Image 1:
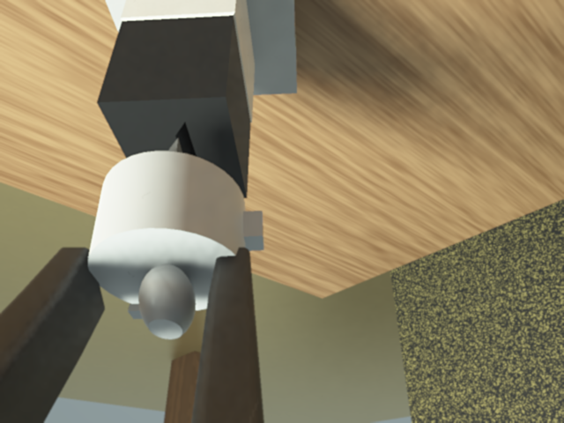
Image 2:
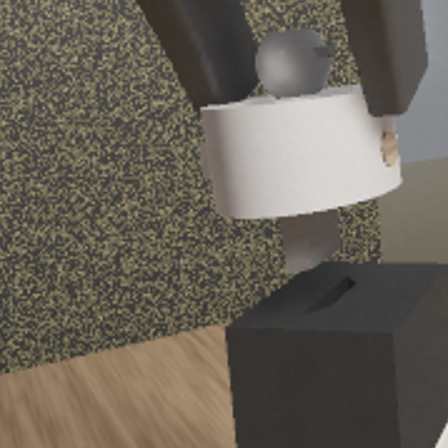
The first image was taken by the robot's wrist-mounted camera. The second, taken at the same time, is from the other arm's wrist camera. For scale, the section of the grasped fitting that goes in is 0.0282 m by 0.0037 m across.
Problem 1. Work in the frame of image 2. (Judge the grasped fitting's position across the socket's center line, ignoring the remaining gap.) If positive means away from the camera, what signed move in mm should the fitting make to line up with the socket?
+7 mm
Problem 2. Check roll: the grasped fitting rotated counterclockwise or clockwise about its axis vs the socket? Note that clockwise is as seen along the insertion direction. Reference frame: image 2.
Clockwise
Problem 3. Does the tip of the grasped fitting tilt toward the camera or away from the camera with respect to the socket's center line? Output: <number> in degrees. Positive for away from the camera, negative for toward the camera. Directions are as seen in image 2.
-0.9
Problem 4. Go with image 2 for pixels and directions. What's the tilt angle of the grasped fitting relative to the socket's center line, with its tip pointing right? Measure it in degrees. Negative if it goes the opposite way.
2.8
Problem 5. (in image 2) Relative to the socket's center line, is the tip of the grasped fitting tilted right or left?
Right
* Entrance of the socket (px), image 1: (188, 153)
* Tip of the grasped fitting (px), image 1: (180, 165)
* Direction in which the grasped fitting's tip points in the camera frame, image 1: [-0.05, -0.83, 0.55]
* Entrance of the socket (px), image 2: (335, 294)
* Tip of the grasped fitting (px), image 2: (320, 258)
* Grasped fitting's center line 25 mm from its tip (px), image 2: (307, 159)
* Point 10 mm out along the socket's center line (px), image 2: (332, 256)
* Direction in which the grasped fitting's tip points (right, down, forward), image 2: [0.11, 0.98, 0.14]
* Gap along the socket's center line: 11 mm
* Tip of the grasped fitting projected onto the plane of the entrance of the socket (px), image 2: (324, 303)
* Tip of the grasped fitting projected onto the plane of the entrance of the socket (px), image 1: (184, 139)
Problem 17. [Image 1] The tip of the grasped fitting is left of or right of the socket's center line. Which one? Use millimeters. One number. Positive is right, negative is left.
-2
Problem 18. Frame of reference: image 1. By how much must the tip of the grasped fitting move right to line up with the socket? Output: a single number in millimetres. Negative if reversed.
2
